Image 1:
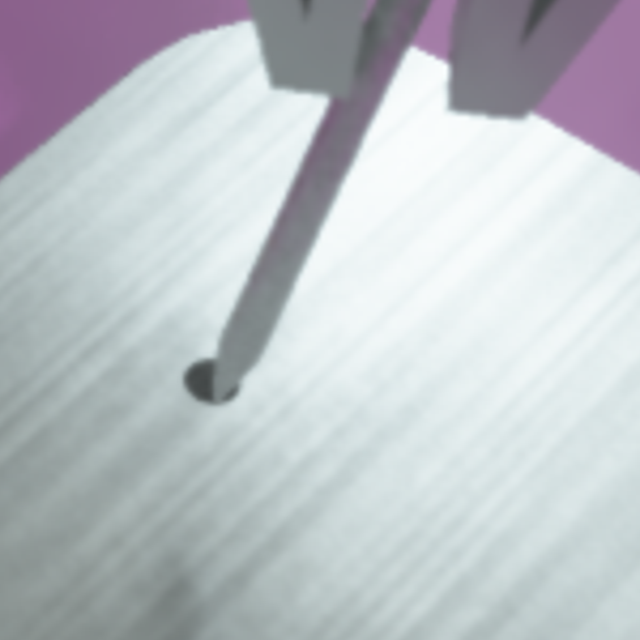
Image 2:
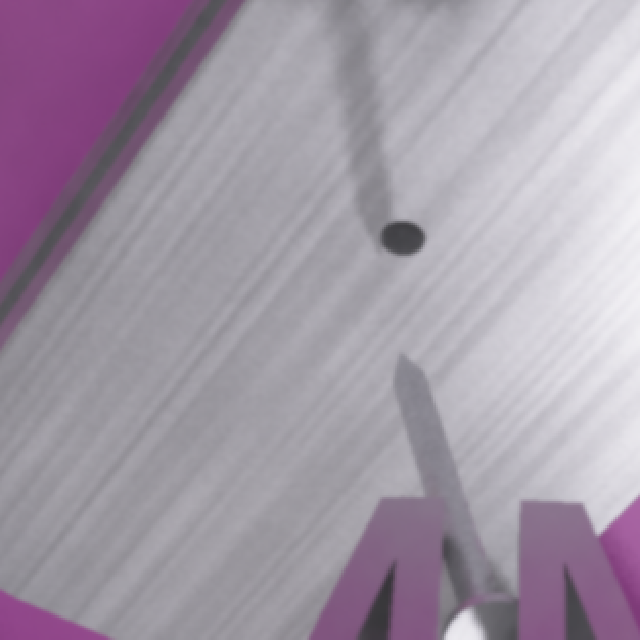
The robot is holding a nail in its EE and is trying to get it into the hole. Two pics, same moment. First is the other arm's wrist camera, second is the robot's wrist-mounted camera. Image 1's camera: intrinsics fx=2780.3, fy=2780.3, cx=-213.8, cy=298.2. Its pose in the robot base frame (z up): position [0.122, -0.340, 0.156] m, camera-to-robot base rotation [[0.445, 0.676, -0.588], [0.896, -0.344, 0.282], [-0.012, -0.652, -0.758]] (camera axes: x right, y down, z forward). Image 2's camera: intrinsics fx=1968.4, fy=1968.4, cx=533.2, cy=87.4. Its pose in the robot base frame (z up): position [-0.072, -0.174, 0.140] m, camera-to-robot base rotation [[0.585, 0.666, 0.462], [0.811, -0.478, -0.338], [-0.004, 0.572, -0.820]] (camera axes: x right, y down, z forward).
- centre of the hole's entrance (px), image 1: (212, 381)
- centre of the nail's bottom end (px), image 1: (215, 400)
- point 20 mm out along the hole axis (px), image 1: (242, 201)
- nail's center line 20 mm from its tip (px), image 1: (316, 185)
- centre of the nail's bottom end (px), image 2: (401, 354)
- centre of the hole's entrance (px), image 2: (403, 238)
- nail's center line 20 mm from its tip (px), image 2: (438, 473)
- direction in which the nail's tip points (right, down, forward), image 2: [-0.22, -0.39, 0.90]
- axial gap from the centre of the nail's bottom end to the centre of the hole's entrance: 8 mm
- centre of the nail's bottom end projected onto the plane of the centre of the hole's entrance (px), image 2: (405, 301)
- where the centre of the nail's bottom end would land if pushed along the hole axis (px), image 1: (204, 465)
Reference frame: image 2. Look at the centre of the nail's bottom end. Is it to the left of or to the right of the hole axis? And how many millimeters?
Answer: right, 1 mm
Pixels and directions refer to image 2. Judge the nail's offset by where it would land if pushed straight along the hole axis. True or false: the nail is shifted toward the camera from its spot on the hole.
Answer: False
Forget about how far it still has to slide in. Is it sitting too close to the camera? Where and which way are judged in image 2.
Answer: No
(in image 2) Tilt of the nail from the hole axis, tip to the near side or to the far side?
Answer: far side
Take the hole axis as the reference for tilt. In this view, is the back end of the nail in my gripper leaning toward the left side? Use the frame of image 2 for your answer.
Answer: No
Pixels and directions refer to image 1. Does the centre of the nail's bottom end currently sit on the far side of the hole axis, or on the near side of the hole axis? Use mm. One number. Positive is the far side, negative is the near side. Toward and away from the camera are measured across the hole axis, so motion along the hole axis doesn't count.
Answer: -8
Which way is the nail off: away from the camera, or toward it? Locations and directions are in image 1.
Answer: toward
